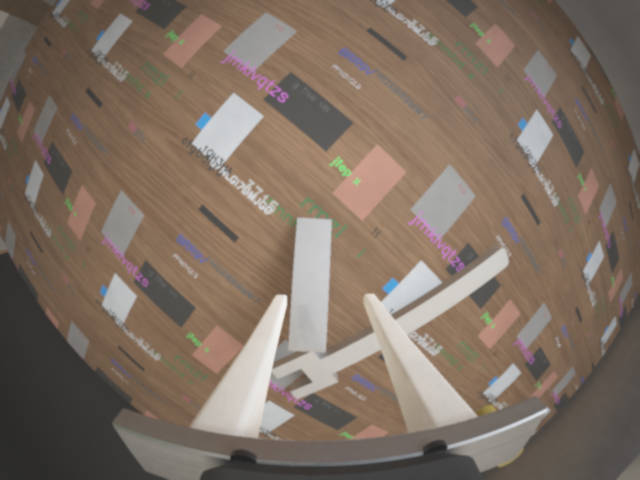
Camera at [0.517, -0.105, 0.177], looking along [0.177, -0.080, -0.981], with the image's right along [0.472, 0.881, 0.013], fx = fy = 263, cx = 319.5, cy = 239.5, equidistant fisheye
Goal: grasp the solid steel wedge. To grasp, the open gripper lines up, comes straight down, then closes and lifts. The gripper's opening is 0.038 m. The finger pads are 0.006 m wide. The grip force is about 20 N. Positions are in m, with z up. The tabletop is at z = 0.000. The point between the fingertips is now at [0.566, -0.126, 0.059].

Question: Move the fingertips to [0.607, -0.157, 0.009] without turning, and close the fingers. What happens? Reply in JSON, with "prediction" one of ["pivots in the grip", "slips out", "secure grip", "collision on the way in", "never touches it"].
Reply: {"prediction": "never touches it"}

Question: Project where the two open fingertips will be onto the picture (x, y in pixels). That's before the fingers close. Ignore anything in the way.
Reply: [286, 333] and [338, 333]
